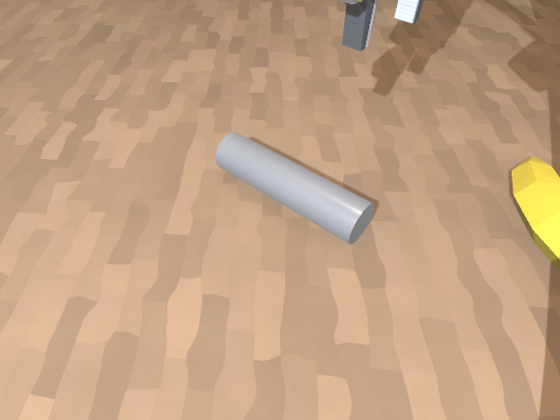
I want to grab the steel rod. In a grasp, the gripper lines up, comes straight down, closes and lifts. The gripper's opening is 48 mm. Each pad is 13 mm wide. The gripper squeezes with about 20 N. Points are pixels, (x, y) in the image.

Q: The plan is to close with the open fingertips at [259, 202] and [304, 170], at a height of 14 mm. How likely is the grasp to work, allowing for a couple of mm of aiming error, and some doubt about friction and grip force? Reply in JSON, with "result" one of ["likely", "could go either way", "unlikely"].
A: {"result": "could go either way"}
